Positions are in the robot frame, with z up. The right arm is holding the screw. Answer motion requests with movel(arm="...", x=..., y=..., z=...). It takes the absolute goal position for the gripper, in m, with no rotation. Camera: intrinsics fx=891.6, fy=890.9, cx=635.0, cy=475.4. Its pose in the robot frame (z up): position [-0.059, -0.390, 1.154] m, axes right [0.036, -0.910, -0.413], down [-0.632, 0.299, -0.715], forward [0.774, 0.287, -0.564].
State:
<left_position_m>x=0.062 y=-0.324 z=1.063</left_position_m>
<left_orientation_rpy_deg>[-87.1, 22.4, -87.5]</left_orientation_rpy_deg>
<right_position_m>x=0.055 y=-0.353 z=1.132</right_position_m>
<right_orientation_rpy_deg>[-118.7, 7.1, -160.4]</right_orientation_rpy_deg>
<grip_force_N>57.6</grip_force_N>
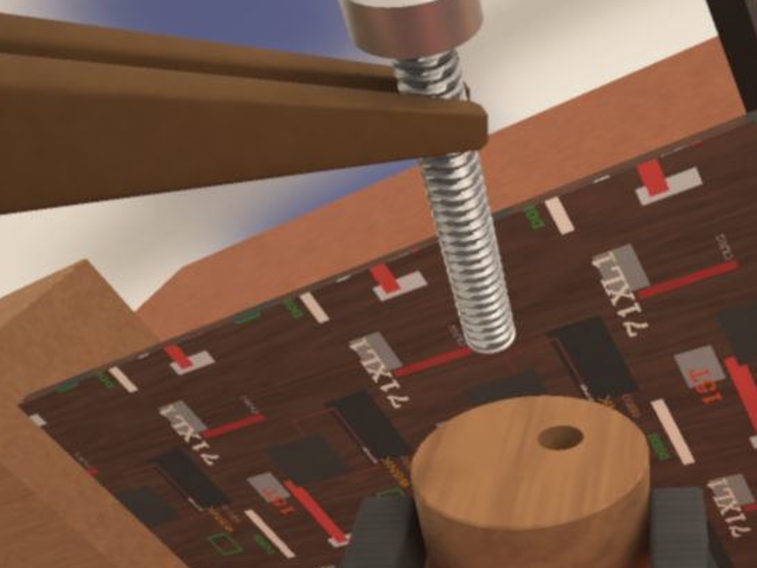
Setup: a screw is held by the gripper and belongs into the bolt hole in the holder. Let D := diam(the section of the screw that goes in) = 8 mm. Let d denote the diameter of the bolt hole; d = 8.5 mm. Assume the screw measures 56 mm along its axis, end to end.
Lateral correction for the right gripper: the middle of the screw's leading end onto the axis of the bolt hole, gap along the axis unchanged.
movel(arm="right", x=0.064, y=-0.360, z=1.128)
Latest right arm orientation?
[-118.7, 7.1, -160.4]
